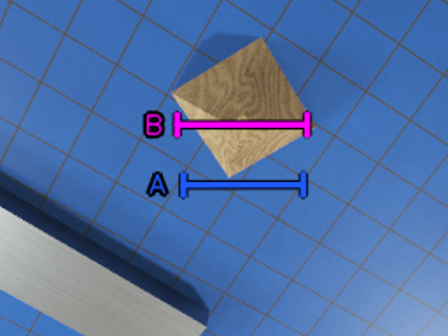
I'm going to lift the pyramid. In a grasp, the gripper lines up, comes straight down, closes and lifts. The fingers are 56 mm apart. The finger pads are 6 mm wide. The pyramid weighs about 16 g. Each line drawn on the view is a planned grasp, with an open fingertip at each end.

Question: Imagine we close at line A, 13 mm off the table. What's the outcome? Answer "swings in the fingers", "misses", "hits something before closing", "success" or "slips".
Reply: misses
